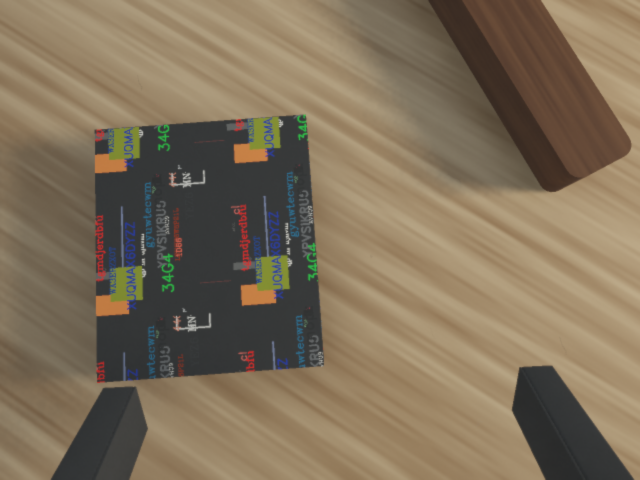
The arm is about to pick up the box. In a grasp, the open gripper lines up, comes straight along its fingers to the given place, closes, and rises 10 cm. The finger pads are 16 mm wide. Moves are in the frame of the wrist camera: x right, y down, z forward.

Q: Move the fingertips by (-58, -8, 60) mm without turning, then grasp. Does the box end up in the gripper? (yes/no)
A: no

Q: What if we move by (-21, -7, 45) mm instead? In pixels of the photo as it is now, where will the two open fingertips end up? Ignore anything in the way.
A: (130, 348) and (410, 334)

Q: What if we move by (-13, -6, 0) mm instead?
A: (93, 386) and (466, 367)

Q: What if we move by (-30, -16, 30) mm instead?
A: (83, 329) and (389, 314)

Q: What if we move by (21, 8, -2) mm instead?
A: (216, 439) and (594, 420)

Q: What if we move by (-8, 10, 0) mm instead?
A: (111, 445) and (484, 426)

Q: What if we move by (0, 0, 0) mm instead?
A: (142, 408) and (515, 389)

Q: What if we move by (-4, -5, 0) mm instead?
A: (127, 391) and (500, 372)
